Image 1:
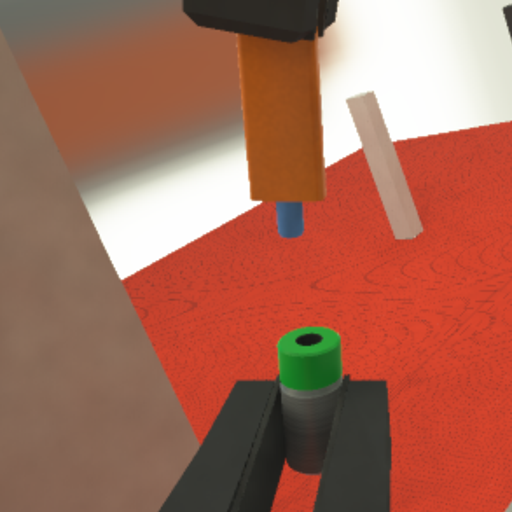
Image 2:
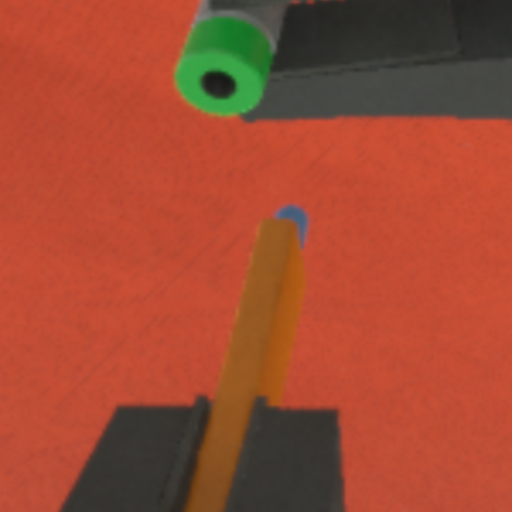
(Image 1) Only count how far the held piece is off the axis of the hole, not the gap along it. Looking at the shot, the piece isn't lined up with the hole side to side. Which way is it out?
Left

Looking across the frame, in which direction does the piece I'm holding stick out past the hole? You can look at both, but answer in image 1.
To the left.

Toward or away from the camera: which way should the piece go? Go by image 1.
Away from the camera

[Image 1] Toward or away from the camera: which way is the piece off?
Toward the camera
